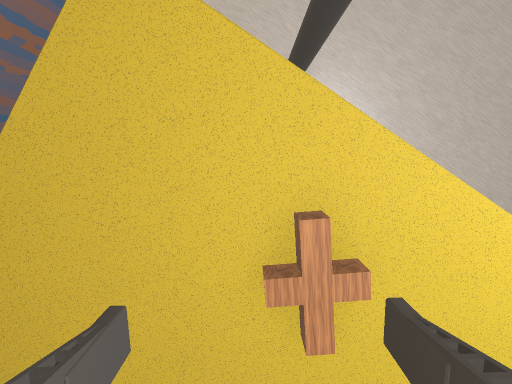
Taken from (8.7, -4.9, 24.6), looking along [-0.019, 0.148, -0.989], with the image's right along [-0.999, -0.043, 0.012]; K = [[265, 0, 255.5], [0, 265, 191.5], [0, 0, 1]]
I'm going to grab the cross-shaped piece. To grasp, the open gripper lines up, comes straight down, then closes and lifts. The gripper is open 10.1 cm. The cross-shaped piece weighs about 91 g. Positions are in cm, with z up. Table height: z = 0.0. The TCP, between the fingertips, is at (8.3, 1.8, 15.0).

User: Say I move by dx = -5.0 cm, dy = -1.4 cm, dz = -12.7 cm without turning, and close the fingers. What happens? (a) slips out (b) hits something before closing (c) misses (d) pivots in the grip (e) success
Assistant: e

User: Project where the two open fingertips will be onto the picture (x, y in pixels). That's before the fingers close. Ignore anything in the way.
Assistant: (254, 218) and (371, 215)

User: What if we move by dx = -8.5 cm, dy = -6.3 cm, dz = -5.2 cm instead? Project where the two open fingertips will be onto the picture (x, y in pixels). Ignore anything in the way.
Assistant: (322, 170) and (501, 165)

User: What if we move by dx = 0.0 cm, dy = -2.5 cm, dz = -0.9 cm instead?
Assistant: (138, 258) and (379, 252)

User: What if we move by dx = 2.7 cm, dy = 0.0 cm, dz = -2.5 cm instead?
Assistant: (98, 292) and (305, 286)

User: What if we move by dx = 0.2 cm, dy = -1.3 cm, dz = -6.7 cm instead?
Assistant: (174, 240) and (332, 236)
